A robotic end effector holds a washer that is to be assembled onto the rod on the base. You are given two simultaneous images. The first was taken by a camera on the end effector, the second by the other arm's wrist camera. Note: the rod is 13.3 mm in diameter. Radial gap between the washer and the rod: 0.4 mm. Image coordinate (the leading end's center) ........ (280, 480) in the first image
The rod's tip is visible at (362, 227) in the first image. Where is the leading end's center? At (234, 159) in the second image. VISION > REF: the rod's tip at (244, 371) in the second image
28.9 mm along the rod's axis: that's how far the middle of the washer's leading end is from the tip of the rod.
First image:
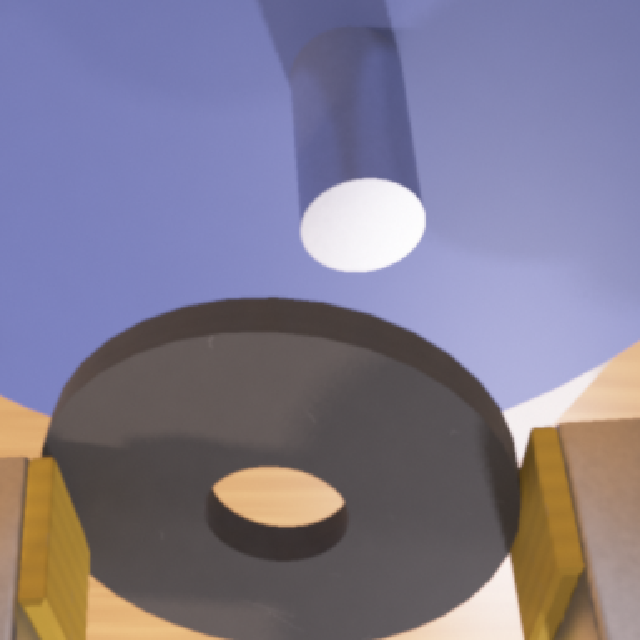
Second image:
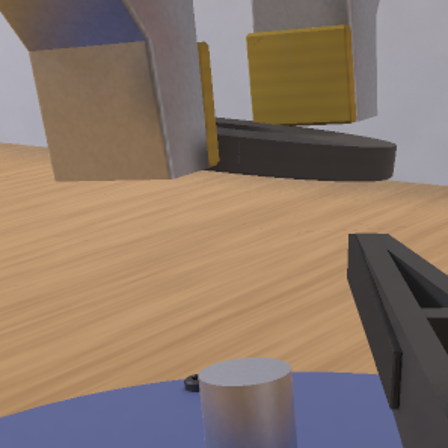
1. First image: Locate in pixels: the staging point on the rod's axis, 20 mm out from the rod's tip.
(378, 374)
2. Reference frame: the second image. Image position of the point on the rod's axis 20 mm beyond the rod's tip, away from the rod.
(232, 233)
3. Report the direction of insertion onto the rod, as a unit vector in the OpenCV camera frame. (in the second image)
[0.09, 0.96, 0.25]
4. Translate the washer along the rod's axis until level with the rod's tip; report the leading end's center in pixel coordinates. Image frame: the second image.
(251, 349)
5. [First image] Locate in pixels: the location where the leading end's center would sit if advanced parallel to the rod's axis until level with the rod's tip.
(268, 262)
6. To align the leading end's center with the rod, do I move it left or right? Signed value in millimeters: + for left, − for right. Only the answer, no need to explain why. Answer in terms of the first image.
-10.5
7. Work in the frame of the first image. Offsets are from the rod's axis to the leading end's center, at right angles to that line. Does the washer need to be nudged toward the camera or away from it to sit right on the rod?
Toward it
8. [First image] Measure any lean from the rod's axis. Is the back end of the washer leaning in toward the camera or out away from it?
toward
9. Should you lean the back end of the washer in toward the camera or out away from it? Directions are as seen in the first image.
away
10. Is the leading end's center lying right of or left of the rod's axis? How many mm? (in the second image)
right, 1.2 mm
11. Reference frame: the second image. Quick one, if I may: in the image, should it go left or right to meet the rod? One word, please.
left
